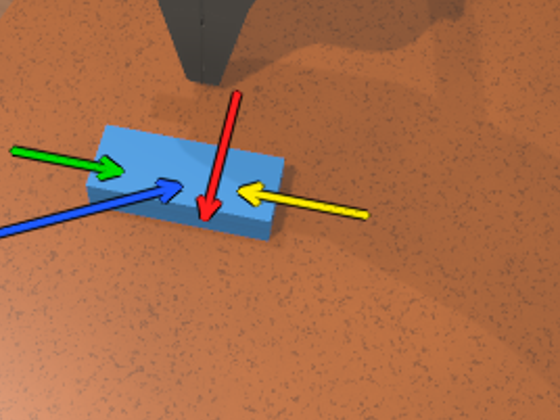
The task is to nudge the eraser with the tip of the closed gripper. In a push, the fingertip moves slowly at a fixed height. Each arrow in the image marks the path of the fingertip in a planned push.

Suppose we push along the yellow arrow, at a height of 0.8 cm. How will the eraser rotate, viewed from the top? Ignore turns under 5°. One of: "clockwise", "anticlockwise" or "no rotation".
no rotation
